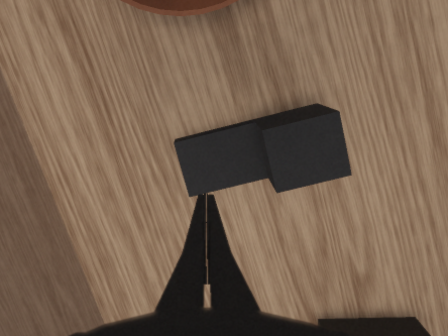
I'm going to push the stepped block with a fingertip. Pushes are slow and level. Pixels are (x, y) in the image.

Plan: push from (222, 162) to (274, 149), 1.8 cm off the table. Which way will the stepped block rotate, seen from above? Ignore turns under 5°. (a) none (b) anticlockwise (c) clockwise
a
